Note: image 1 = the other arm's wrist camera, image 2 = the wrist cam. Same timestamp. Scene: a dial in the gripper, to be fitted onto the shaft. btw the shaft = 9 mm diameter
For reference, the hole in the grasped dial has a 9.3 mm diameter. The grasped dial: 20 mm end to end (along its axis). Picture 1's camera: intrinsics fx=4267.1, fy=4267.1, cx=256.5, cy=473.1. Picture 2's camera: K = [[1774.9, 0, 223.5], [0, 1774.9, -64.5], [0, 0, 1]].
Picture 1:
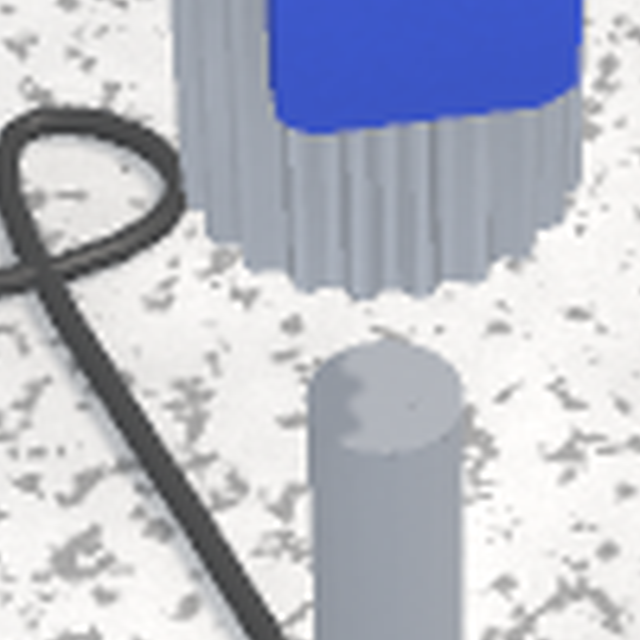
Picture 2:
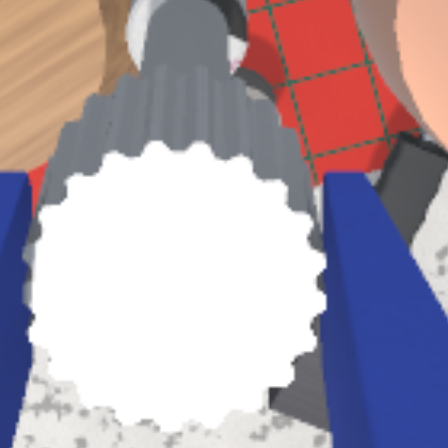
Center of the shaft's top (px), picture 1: (385, 395)
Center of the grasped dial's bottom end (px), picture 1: (380, 164)
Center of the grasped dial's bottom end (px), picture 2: (178, 193)
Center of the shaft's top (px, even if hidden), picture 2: (181, 128)
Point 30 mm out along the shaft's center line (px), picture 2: (173, 251)
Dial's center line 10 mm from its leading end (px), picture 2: (176, 238)
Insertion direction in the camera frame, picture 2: [0.00, -0.19, 0.98]
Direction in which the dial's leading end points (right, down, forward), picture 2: [-0.01, -0.19, 0.98]
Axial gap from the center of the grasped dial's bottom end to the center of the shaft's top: 17 mm
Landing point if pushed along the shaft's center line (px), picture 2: (182, 128)
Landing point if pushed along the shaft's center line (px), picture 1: (384, 395)
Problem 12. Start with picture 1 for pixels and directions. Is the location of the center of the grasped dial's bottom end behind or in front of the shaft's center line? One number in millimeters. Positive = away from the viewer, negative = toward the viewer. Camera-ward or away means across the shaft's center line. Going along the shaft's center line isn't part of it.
0
